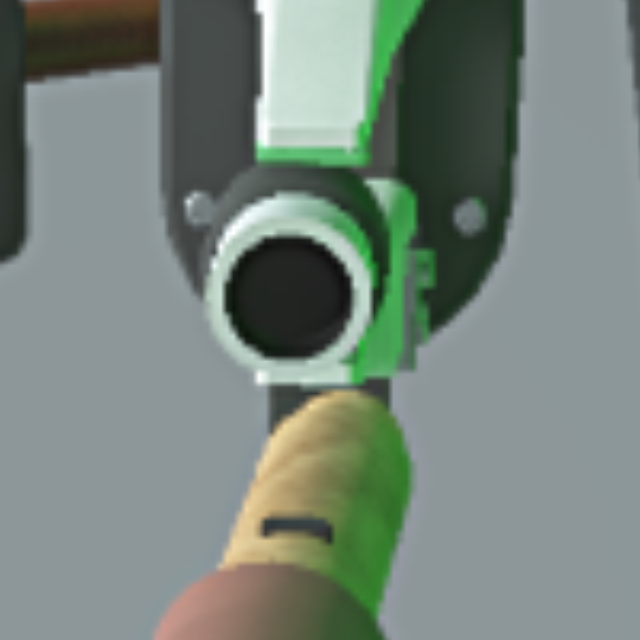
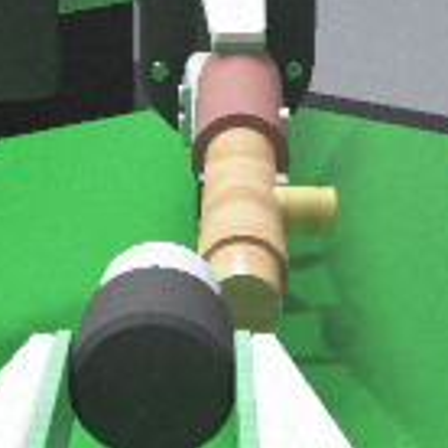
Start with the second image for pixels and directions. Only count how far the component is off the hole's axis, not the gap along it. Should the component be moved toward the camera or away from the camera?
toward the camera
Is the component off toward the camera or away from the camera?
away from the camera
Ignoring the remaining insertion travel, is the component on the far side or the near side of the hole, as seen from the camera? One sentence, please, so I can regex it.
It is on the far side.
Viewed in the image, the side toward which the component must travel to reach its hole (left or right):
Left
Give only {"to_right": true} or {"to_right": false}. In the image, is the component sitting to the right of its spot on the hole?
{"to_right": true}
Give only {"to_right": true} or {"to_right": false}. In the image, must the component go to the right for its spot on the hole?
{"to_right": false}
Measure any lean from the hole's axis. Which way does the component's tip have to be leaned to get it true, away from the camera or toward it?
Toward
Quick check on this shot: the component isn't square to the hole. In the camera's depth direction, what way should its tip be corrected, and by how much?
Toward the camera, 4°
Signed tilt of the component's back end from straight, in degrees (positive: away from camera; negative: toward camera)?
-4°
